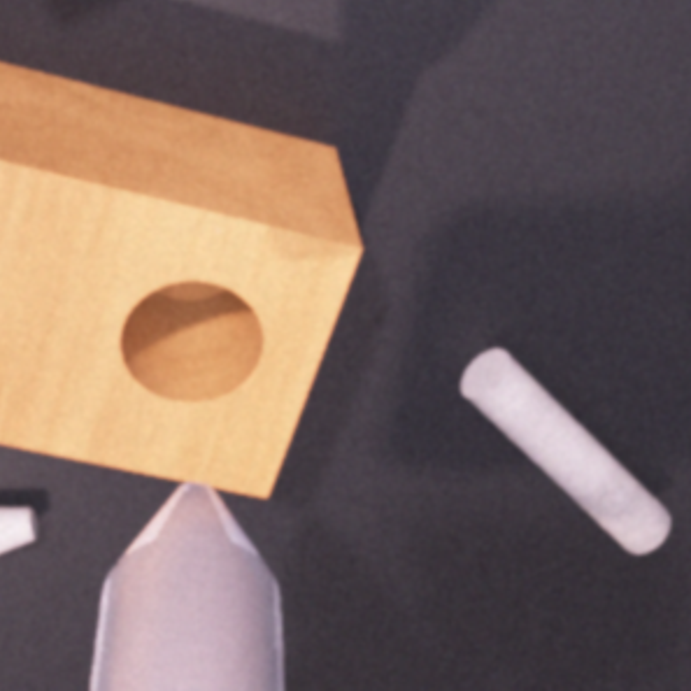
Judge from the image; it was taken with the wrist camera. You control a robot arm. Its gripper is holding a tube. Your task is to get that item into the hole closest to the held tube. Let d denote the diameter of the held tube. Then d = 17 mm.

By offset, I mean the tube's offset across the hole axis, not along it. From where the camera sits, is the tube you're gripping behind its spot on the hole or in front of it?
In front

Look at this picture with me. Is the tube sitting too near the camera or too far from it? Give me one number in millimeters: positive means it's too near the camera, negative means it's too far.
+0.8 mm

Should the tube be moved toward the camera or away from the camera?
away from the camera

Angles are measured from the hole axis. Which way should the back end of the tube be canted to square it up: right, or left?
It should be canted right.

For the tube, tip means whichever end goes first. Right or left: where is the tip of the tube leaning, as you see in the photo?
right
